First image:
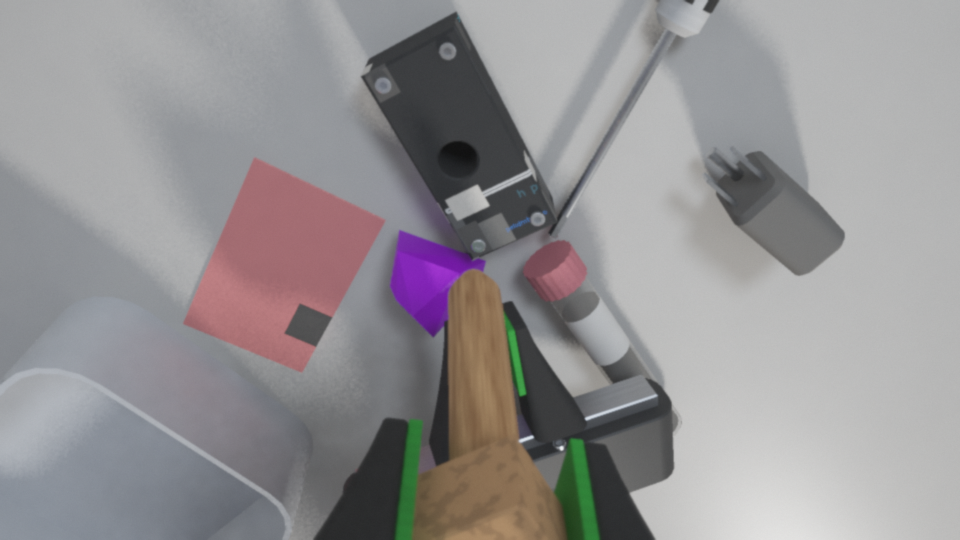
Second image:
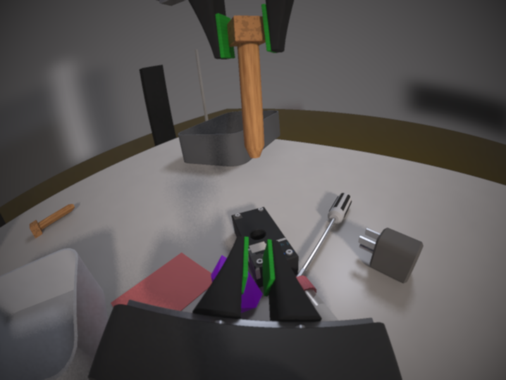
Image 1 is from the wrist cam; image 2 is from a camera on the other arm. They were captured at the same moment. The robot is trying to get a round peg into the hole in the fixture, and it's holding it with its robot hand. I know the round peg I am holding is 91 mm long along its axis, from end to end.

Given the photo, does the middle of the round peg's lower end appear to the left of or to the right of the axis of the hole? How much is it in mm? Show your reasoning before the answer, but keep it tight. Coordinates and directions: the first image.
Tip at (473, 280), hole at (457, 160)
Gap along the axis ≈ 71.3 mm
Pushed straight in, it lands at (475, 172)
Its miss has a component of 17.7 px to the right
Scale that way ≈ 2.92 px/mm
Offset = 17.7 / 2.92 = 6.1 mm
Answer: Right, 6.1 mm

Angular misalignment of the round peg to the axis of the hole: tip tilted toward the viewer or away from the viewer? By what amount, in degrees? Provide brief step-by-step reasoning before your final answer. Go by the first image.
If it were straight, the round peg would be seen about 32° from end-on
It's seen about 30° from end-on
Its rear end leans 32 - 30 = 2° toward the viewer, so its tip points away from the viewer
Answer: Away, 2°

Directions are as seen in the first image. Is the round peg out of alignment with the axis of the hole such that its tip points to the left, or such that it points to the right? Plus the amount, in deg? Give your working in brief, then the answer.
Tip at (473, 280)
50 mm back along its center line: (481, 402)
If it were straight, that would be at (471, 408)
The difference has a component of 9.5 px to the right
At about 4.87 px/mm, that's 9.5 / 4.87 = 2.0 mm
Its rear end leans asin(2.0 / 50) = 2° that way, so its tip points to the left
Answer: Left, 2°

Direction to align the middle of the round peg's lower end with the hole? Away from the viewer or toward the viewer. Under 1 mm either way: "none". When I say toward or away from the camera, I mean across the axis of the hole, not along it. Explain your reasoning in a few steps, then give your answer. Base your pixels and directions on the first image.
The first image: tip at (473, 280), hole at (457, 160)
The second image: tip at (255, 156), hole at (257, 234)
Let g be the gap along the axis, d the offset away from the first image's camera, and s the offset to the right in the first image
s ≈ 6.1 mm
In the first image it looks 30.9 mm out along the axis: 0.38 g + 0.92 d - 0.03 s = 30.9
In the second image it looks 51.7 mm out along the axis: 0.77 g - 0.61 d - 0.17 s = 51.7
Solving: g = 71.8 mm, d = 4.1 mm
Answer: Toward
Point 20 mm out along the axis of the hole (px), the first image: (456, 184)
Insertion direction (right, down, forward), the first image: [0.00, -0.51, 0.86]
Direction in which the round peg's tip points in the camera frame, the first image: [-0.04, -0.48, 0.87]
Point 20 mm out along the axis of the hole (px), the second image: (255, 215)
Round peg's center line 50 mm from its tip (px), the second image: (250, 82)
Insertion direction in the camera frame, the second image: [0.11, 0.87, 0.47]
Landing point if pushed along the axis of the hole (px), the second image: (263, 237)

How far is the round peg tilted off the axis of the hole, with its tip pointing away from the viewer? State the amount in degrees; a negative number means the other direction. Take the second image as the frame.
-1
